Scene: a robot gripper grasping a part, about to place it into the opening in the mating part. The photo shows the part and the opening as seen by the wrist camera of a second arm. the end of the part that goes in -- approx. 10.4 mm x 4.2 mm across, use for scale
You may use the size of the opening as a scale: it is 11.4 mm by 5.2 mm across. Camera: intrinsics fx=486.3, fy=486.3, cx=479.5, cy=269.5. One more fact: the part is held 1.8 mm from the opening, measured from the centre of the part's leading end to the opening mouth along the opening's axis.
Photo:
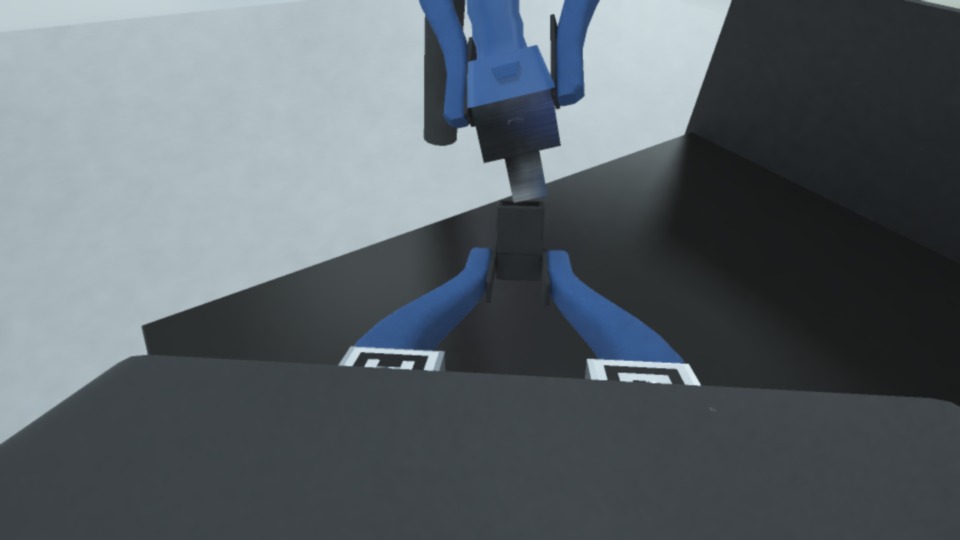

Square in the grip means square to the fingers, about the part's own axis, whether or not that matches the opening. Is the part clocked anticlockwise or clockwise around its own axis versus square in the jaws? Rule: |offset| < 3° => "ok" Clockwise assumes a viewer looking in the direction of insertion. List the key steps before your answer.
Across its leading end, its midline runs from (514, 201) to (546, 194)
Square in the fingers, that would run from (514, 199) to (545, 195)
So it's rolled about 15° anticlockwise
Final answer: Anticlockwise
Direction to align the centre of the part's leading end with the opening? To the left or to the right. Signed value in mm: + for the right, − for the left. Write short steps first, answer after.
Leading end at (530, 197), opening at (520, 203)
Gap along the axis ≈ 1.8 mm
Pushed straight in, it lands at (529, 203)
Its miss has a component of 8.9 px to the right
Scale that way ≈ 3.29 px/mm
Offset = 8.9 / 3.29 = 2.7 mm
Final answer: -2.7
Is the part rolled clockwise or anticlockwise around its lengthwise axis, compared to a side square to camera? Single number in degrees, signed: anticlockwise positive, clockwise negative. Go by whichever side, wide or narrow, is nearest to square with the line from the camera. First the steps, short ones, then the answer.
Across its leading end, its midline runs from (514, 201) to (546, 194)
Square to the camera, that would run from (514, 200) to (546, 194)
So it's rolled about 1° anticlockwise
Final answer: 1
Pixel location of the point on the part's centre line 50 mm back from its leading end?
(495, 18)
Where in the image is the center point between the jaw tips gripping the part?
(511, 112)
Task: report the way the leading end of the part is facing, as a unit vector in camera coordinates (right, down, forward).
[0.22, 0.90, 0.36]
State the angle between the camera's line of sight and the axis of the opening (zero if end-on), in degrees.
76°
